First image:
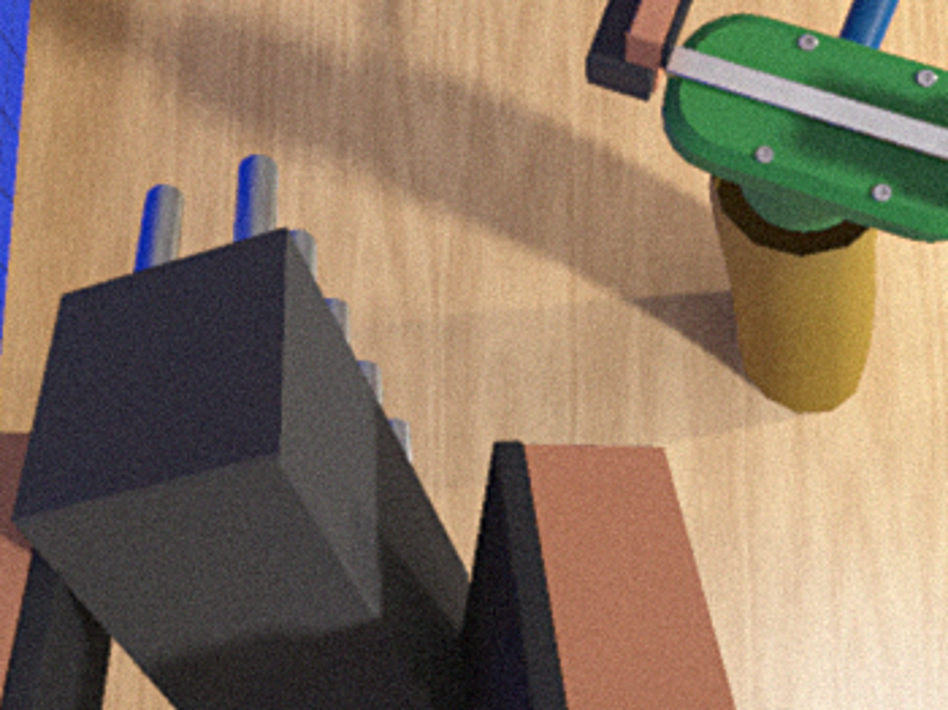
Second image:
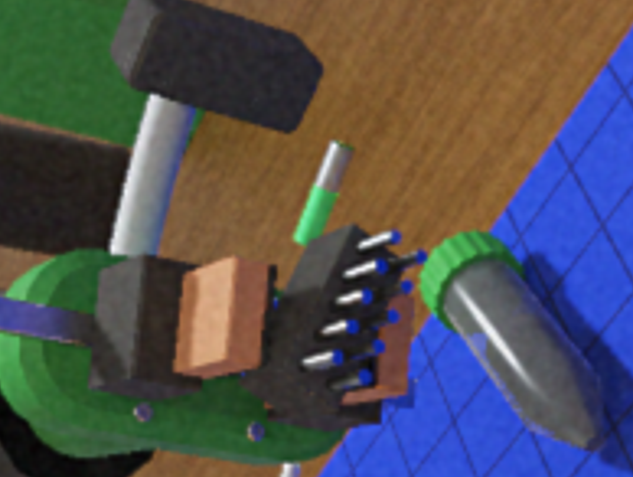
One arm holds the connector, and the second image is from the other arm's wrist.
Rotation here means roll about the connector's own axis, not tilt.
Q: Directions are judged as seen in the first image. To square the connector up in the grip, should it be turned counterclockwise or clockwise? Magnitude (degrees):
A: clockwise, 23 degrees
